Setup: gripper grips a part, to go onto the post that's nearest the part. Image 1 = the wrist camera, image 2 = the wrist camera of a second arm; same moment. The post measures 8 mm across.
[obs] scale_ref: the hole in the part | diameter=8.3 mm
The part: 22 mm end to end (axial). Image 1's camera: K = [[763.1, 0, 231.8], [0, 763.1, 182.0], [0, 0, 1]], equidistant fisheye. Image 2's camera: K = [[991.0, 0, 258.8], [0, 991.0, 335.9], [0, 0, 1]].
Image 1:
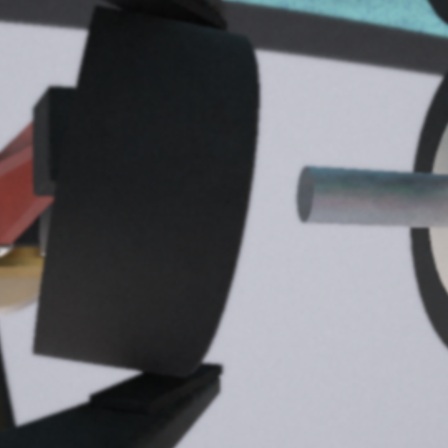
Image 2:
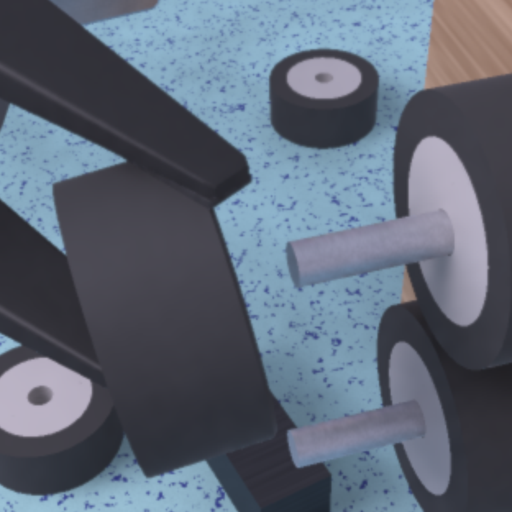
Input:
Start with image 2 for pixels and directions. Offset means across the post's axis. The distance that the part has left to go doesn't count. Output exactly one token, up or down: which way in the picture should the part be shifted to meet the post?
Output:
up

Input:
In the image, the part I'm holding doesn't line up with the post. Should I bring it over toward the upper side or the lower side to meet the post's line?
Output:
upper

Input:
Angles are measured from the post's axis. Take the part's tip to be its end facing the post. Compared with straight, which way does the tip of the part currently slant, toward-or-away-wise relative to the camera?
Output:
Toward the camera

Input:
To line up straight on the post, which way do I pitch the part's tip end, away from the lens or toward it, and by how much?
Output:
Away from the lens, 5°

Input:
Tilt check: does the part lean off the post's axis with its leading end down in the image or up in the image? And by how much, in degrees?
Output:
Up, 5°

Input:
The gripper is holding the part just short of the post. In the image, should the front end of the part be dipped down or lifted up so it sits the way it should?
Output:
down

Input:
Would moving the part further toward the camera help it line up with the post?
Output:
No

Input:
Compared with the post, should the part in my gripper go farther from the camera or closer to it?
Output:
It should go farther from the camera.
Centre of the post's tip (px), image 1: (304, 194)
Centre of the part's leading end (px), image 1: (211, 205)
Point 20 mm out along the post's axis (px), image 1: (161, 187)
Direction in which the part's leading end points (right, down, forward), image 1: [0.96, 0.18, 0.20]
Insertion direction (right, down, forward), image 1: [0.98, 0.05, 0.20]
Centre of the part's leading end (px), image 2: (230, 291)
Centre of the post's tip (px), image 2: (292, 264)
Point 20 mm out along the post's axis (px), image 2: (177, 289)
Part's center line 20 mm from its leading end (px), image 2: (112, 328)
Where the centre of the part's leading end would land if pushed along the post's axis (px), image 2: (302, 276)
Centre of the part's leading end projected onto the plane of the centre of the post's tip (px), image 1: (293, 209)

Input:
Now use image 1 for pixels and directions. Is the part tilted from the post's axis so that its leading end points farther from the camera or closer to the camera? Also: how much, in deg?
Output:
0°
